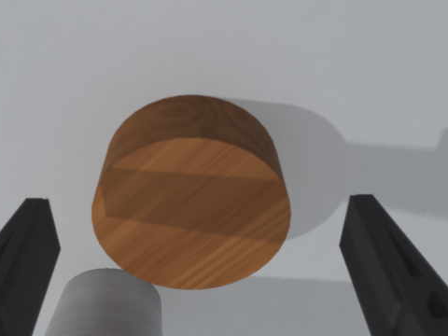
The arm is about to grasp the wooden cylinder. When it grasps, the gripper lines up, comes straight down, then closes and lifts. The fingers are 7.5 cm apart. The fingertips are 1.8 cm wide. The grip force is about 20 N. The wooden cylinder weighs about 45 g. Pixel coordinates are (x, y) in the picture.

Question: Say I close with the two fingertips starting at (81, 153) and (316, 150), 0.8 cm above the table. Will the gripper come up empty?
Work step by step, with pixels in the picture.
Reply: Way in: clear.
The fingers overlap it by 1.8 cm from their tips.
Width at the pads: 5.9 cm
Once gripped, the pads press on it about 10° from head-on.
Weight: about 45 g
Center of mass: (191, 196), 1.4 cm horizontally from the middle of where it's gripped
The pads can hold that.
Answer: No
